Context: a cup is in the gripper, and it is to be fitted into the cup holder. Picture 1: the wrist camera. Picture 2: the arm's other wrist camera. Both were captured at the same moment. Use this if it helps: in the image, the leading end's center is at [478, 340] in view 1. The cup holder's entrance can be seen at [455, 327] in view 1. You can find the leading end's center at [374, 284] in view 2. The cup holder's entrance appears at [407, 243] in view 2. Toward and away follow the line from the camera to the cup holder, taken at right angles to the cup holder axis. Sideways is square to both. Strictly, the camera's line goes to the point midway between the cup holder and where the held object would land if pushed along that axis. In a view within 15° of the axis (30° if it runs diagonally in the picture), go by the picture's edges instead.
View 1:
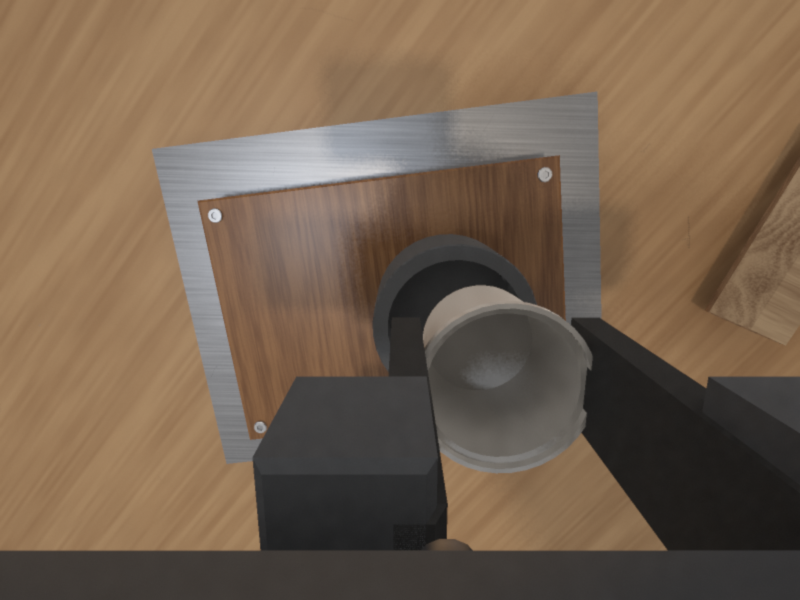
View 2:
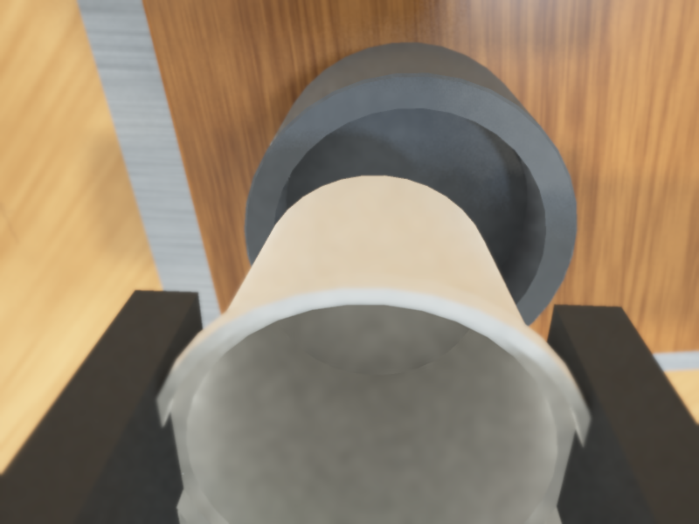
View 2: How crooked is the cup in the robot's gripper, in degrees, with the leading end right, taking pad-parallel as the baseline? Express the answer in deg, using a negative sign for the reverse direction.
0.0
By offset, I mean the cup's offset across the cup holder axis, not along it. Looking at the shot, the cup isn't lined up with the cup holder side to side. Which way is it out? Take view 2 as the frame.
Left
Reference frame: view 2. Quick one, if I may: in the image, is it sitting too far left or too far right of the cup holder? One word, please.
left
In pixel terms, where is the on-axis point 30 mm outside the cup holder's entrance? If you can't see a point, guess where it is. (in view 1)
[471, 367]
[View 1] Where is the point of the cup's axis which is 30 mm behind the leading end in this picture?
[503, 389]
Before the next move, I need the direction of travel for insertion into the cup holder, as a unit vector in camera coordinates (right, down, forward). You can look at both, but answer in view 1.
[0.00, -0.24, 0.97]
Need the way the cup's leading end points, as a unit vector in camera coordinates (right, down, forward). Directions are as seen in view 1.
[0.00, -0.24, 0.97]
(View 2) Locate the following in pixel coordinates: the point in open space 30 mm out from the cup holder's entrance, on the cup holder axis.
[417, 375]
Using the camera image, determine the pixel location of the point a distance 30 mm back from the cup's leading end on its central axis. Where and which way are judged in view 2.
[368, 466]
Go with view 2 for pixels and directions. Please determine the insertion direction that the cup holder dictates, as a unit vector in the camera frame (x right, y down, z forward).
[0.05, -0.47, 0.88]
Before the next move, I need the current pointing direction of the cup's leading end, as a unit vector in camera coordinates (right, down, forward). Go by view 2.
[0.05, -0.47, 0.88]
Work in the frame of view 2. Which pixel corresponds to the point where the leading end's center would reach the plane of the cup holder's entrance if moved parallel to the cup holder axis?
[375, 243]
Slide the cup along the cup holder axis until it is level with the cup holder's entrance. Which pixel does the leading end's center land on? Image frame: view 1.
[471, 326]
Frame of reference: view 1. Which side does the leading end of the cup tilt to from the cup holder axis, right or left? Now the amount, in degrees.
0.0°
